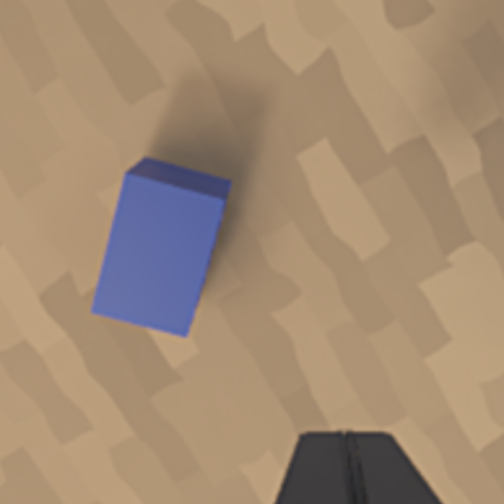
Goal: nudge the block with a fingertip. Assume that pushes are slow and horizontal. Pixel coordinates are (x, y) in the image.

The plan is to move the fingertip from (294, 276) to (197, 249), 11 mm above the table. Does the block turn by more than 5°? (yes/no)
no
